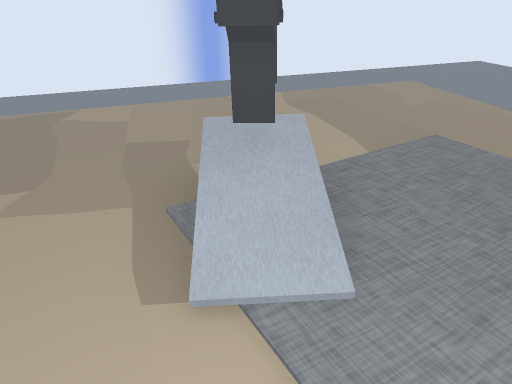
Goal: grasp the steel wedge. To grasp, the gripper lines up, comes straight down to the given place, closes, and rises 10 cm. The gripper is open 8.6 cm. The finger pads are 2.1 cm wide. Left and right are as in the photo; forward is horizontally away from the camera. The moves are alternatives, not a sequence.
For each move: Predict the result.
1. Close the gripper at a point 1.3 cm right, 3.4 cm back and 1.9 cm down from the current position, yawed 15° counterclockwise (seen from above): It slips out of the fingers as they lift.
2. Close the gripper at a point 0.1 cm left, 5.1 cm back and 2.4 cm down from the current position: It slips out of the fingers as they lift.
